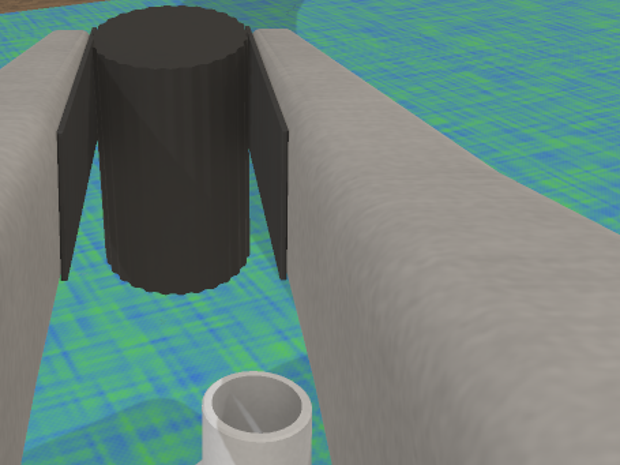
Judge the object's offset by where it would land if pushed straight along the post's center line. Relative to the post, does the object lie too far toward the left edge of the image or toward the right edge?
It lies too far toward the left edge.
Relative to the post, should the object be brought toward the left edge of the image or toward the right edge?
It should be brought toward the right edge.
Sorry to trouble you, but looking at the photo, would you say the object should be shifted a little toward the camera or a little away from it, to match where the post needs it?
toward
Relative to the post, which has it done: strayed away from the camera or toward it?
away
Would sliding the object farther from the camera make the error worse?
Yes
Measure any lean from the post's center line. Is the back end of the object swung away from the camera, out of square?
No
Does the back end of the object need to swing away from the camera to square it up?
Yes
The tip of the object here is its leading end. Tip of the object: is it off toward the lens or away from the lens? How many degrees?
Away from the lens, 7°
